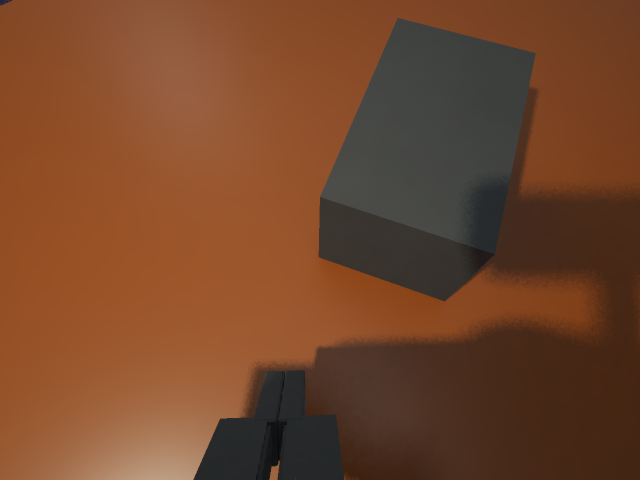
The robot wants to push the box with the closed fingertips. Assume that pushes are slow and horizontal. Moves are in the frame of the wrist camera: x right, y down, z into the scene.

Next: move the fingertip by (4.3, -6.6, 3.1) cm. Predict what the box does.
It slides along with almost no turn.

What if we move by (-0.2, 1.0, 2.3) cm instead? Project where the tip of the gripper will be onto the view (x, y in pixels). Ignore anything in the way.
(285, 393)

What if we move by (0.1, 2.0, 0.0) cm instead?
(289, 444)

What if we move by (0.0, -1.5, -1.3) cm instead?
(282, 356)

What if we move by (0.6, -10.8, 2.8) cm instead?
(305, 109)

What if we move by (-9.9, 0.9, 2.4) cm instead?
(52, 388)

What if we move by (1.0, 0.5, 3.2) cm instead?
(314, 373)
